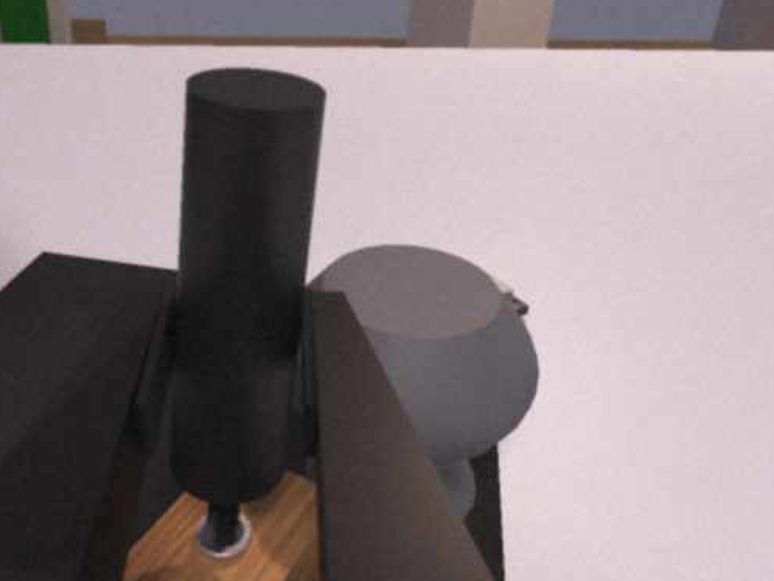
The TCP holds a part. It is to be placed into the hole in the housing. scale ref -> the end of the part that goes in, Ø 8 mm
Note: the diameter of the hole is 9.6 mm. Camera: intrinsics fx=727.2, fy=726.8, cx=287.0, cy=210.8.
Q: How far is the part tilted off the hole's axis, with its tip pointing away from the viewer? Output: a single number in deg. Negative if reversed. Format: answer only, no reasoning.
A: 1
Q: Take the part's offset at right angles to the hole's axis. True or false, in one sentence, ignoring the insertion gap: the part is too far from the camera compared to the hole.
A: True, it is too far from the camera.
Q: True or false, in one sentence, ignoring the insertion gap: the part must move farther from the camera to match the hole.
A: False, it must not move farther from the camera.
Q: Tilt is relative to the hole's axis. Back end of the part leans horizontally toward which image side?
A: Right
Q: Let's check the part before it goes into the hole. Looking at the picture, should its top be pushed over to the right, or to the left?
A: Left
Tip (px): [223, 518]
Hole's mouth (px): [224, 530]
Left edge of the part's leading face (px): [207, 519]
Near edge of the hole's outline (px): [224, 547]
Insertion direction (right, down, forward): [-0.03, 0.90, 0.43]
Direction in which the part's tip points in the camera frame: [-0.09, 0.90, 0.43]
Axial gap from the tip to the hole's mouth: 0.4 mm
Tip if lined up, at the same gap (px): [224, 529]
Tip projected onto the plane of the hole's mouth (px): [223, 520]
